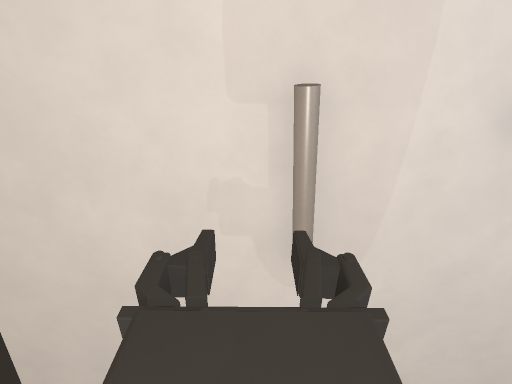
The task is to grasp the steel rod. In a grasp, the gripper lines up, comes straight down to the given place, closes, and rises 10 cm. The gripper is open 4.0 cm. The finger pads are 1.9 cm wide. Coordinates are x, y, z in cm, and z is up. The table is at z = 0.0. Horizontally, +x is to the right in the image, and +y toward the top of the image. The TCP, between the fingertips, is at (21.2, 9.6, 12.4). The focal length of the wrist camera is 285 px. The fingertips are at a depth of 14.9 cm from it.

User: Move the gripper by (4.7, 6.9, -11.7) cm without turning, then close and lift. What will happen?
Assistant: It swings in the fingers, since they grip too far from its center of mass.

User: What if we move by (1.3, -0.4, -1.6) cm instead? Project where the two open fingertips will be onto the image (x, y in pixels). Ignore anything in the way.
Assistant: (242, 233) and (311, 234)

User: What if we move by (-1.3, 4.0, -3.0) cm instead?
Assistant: (193, 152) and (265, 153)
